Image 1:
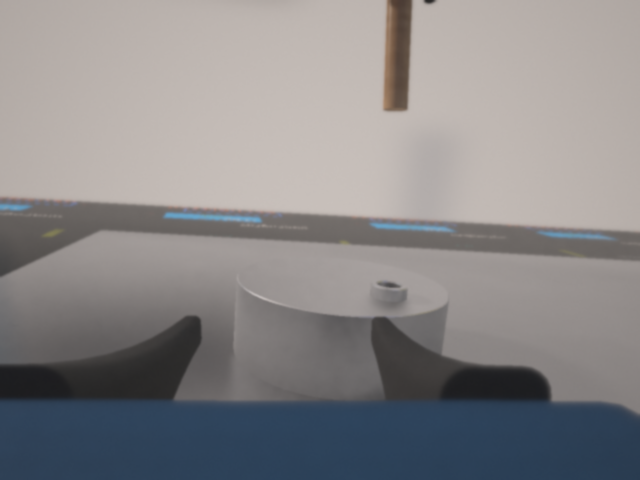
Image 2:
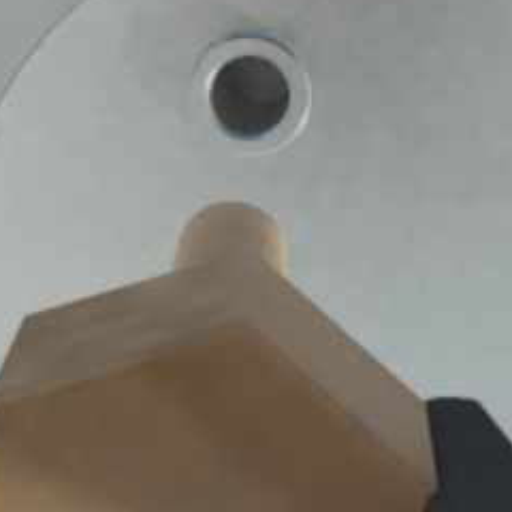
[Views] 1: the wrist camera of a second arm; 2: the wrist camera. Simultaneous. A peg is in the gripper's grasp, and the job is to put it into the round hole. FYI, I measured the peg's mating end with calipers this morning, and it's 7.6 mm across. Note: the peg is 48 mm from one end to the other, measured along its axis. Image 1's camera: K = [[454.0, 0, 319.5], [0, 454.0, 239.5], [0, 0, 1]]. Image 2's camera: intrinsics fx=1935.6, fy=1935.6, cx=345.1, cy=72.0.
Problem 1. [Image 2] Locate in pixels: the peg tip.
(231, 254)
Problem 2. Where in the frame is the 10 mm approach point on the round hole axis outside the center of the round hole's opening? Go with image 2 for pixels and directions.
(241, 112)
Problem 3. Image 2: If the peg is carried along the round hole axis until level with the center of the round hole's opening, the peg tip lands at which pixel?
(278, 127)
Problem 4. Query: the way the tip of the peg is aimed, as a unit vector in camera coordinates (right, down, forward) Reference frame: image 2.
[-0.02, -0.19, 0.98]
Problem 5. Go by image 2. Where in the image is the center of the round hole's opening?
(249, 96)
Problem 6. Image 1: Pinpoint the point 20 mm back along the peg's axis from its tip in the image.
(398, 41)
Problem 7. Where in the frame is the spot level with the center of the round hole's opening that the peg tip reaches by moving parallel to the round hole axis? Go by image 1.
(377, 281)
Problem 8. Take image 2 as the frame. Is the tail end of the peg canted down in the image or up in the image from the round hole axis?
down
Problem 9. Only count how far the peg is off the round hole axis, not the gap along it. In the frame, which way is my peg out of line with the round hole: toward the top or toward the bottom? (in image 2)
bottom
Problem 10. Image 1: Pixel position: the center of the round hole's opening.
(389, 284)
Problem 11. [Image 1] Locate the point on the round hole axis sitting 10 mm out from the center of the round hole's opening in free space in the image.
(392, 254)
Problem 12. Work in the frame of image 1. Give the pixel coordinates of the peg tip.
(395, 109)
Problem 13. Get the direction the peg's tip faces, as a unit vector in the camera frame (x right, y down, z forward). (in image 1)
[-0.02, 0.99, 0.13]
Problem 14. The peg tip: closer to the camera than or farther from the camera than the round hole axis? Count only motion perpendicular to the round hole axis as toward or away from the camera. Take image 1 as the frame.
farther
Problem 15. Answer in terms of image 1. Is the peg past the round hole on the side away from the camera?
Yes
